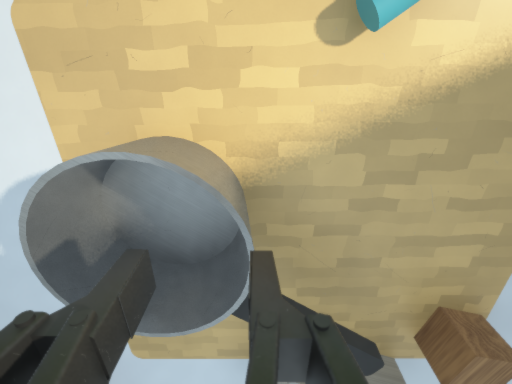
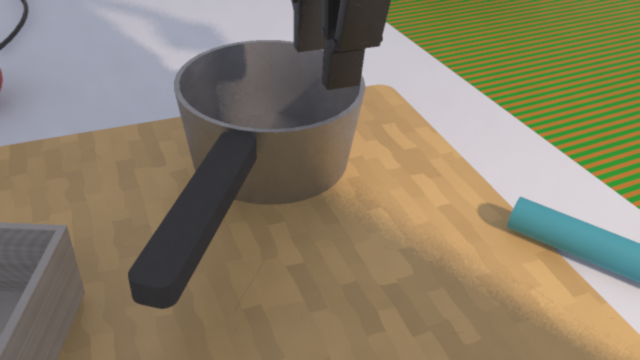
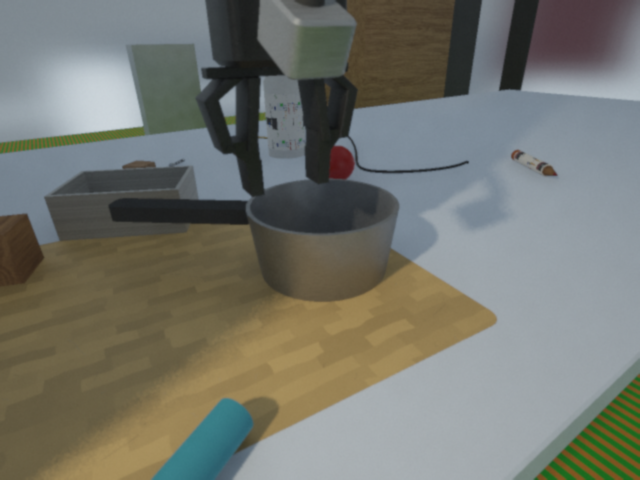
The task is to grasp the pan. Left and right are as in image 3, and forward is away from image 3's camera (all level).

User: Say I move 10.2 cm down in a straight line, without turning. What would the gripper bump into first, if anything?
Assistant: The pan
